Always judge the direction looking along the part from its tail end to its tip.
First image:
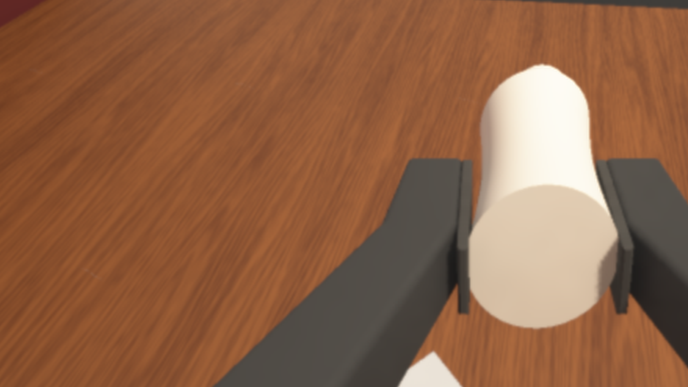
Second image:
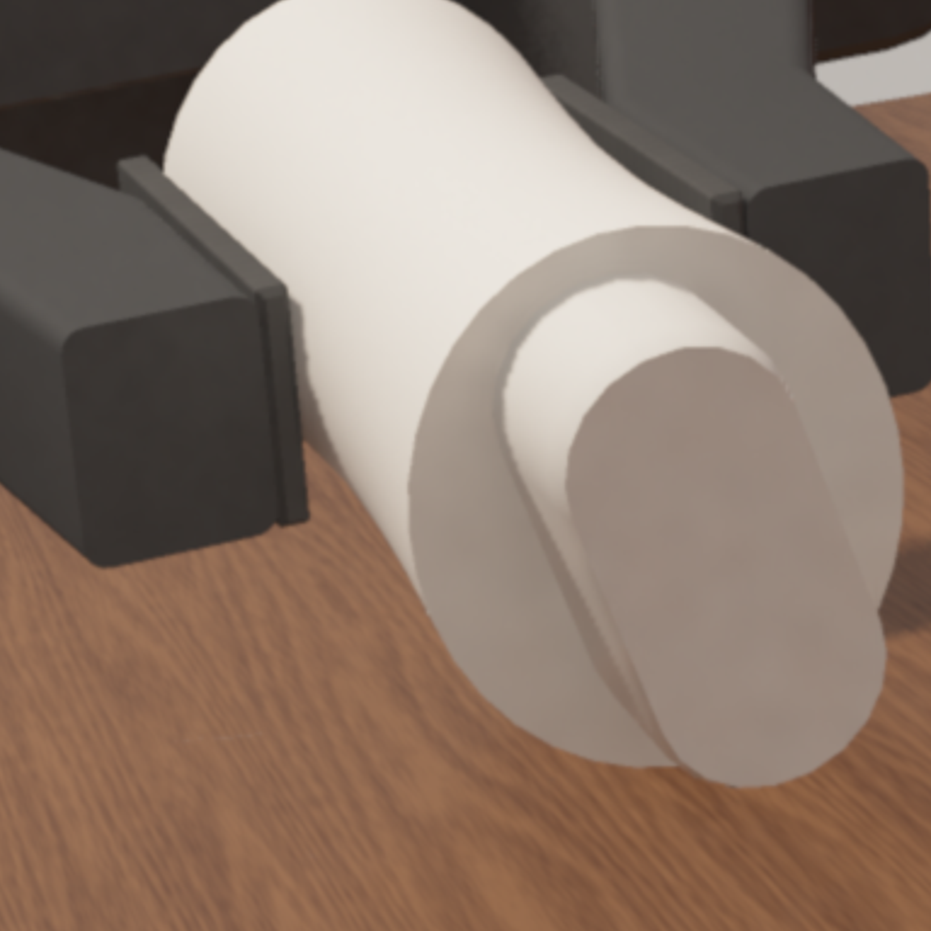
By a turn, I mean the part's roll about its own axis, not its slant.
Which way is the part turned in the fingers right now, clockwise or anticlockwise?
Clockwise
